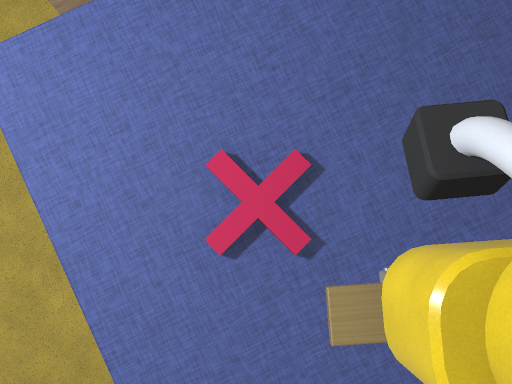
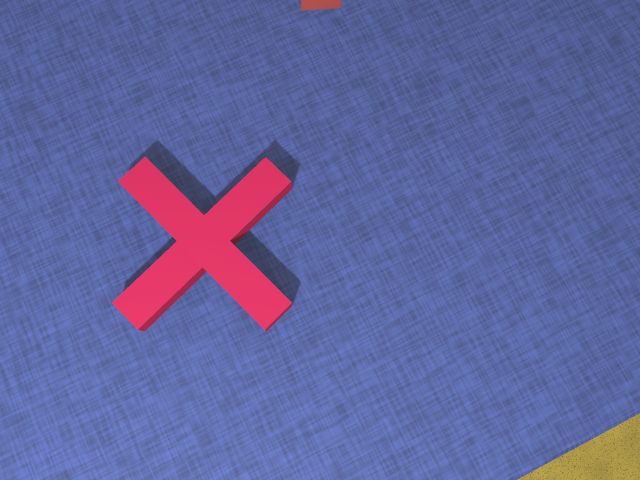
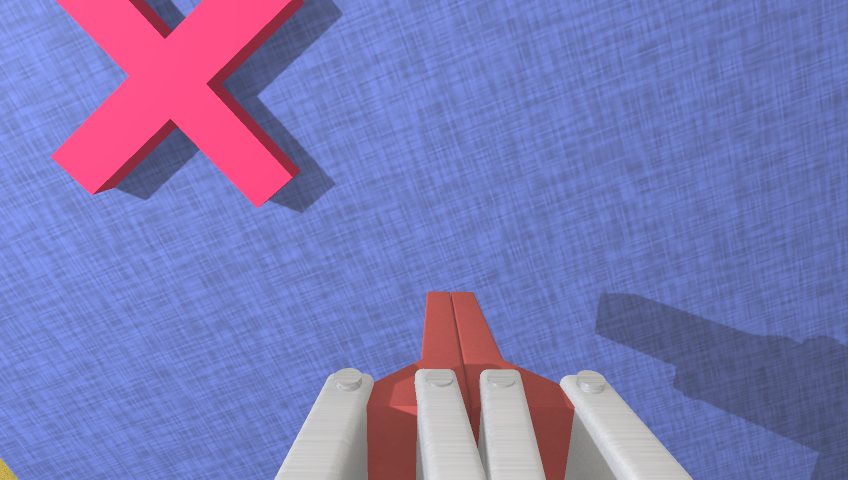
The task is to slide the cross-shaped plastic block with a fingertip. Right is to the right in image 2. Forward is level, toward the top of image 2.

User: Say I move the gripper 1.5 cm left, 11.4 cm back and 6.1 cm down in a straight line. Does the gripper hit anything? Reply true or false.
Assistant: true
